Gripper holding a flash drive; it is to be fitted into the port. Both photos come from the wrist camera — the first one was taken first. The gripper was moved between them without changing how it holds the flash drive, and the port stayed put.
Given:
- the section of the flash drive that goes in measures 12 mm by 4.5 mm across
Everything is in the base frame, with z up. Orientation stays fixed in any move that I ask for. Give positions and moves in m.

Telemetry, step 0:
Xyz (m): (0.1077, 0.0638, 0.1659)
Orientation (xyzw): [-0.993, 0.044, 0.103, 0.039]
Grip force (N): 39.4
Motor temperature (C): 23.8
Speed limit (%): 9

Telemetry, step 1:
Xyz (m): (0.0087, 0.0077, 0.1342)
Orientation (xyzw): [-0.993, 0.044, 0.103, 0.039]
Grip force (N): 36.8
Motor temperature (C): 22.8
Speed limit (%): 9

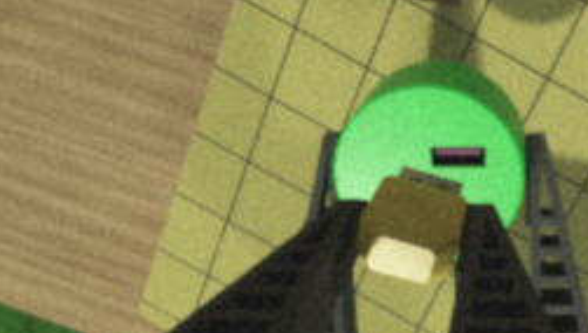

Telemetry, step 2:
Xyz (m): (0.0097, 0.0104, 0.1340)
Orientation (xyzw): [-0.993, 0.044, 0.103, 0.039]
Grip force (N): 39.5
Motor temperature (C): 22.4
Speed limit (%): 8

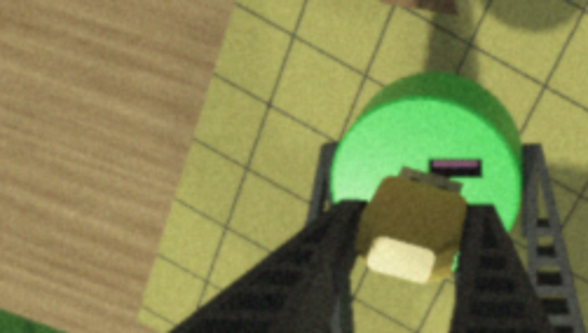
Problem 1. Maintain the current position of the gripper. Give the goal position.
(0.0097, 0.0104, 0.1340)
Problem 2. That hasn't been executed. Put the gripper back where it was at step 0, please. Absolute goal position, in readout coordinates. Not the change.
(0.1077, 0.0638, 0.1659)
